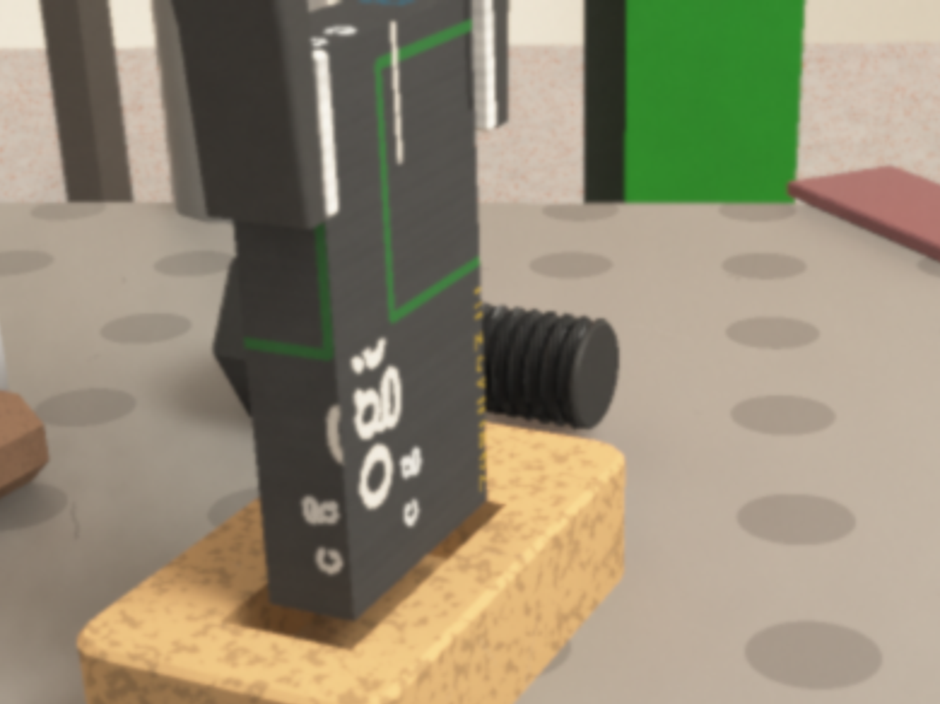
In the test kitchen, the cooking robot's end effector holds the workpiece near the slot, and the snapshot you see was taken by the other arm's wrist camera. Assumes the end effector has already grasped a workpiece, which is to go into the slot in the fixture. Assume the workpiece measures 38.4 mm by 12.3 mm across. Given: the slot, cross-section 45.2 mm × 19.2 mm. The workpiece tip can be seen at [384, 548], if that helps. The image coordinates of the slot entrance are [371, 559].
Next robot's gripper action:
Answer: It's lined up and straight, so push it straight in.
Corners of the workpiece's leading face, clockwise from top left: [269, 603], [410, 485], [487, 499], [354, 621]
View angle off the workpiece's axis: 63°
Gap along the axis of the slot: 2.2 mm
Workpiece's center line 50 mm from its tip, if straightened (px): [361, 180]
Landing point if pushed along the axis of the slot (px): [385, 563]
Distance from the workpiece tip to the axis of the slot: 2.3 mm
